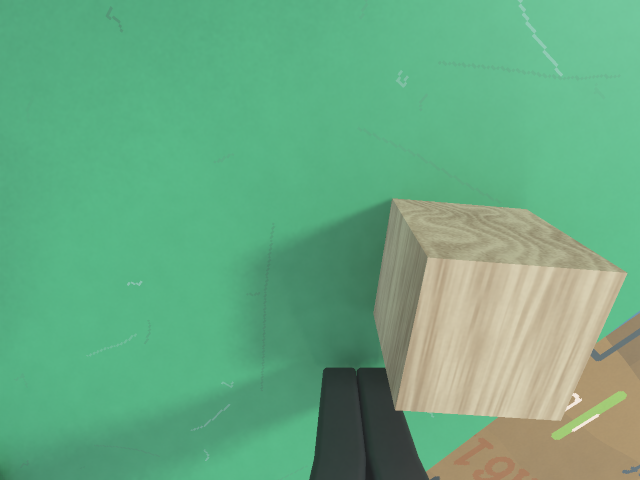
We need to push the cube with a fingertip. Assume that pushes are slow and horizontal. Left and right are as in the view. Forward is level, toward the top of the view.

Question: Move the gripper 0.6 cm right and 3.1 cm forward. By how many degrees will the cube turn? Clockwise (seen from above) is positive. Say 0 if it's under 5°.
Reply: 26

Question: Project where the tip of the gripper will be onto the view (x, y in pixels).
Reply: (383, 287)

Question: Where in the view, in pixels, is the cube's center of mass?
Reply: (468, 298)
